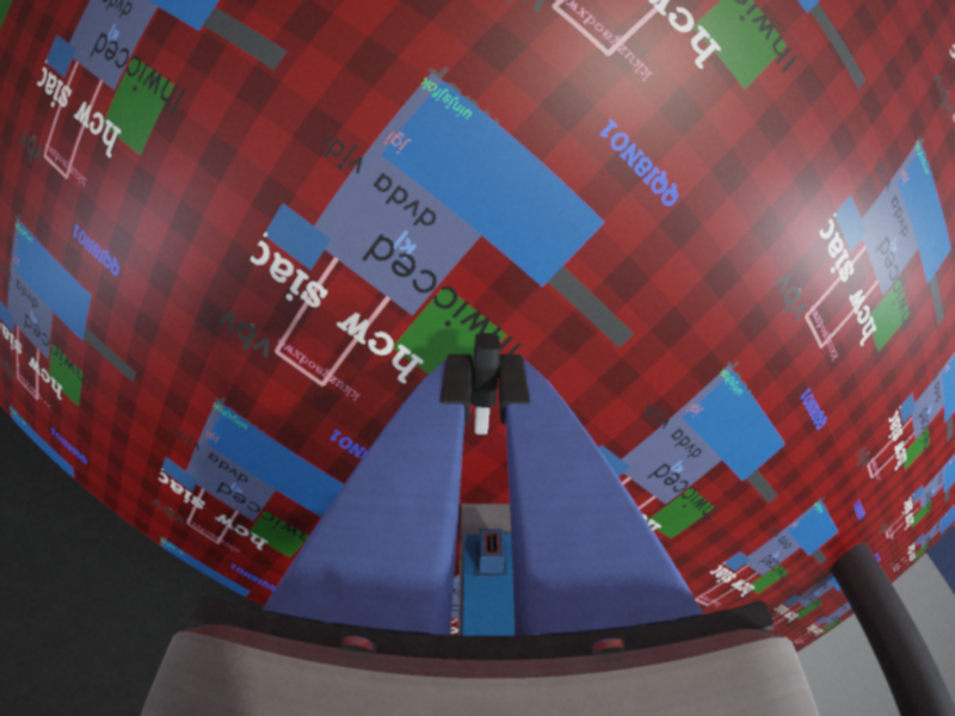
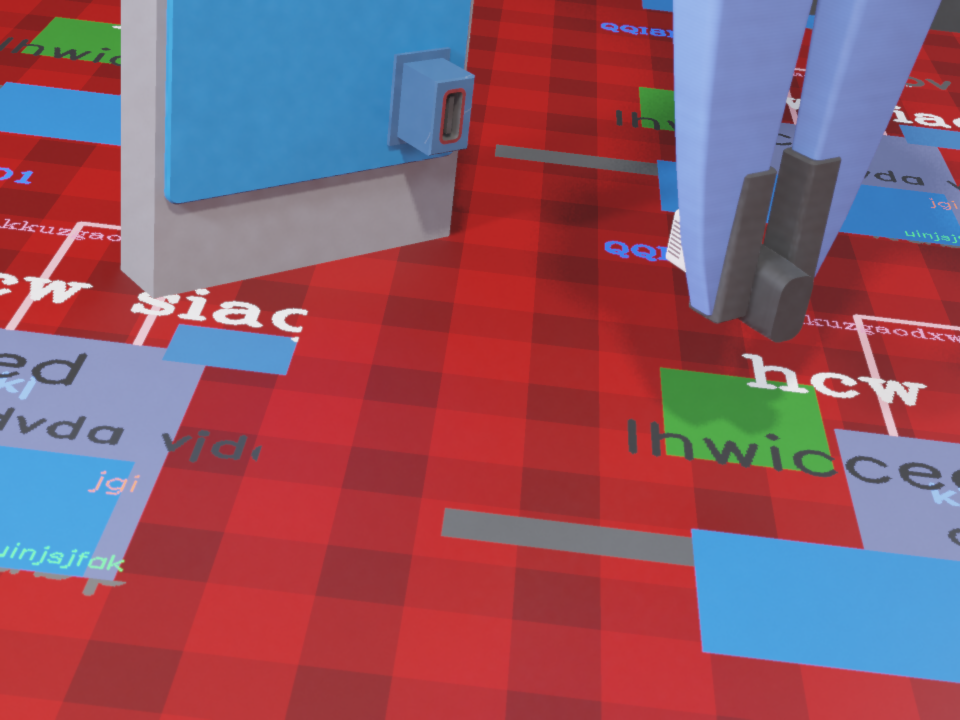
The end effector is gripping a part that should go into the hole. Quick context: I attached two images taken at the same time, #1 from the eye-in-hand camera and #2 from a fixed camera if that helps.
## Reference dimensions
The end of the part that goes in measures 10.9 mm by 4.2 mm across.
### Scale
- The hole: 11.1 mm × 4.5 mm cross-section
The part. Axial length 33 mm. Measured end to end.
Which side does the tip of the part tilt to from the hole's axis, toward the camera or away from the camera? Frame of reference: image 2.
Away

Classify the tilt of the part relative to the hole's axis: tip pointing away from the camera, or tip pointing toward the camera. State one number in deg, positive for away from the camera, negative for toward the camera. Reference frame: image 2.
1.6

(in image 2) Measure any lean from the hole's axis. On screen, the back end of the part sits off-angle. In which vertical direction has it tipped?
Down

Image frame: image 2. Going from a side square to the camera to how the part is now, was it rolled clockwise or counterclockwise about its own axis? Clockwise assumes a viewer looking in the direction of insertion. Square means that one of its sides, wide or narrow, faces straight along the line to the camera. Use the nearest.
Counterclockwise

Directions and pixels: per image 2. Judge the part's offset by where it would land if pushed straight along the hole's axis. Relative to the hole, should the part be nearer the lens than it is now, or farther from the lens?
Nearer

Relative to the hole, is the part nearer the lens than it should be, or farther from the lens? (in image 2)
Farther
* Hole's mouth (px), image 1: (491, 542)
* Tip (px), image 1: (481, 425)
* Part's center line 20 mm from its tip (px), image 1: (484, 376)
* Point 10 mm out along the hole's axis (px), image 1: (492, 529)
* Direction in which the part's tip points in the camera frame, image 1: [-0.06, 0.90, 0.44]
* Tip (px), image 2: (677, 233)
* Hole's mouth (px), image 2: (452, 116)
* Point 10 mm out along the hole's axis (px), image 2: (479, 131)
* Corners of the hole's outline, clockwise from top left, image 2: (446, 93), (463, 91), (458, 138), (441, 141)
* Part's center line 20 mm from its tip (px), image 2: (745, 278)
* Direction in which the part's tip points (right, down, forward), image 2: [-0.55, -0.48, 0.69]
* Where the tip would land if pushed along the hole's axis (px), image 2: (473, 115)
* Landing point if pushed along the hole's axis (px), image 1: (479, 541)

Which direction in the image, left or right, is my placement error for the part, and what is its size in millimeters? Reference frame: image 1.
Left, 6 mm

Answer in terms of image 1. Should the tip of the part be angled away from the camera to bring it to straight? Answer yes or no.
yes

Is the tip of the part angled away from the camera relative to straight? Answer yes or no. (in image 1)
no

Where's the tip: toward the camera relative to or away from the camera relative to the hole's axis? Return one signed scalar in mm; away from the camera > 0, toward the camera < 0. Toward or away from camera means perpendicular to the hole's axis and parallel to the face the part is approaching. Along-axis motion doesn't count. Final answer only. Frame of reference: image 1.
0
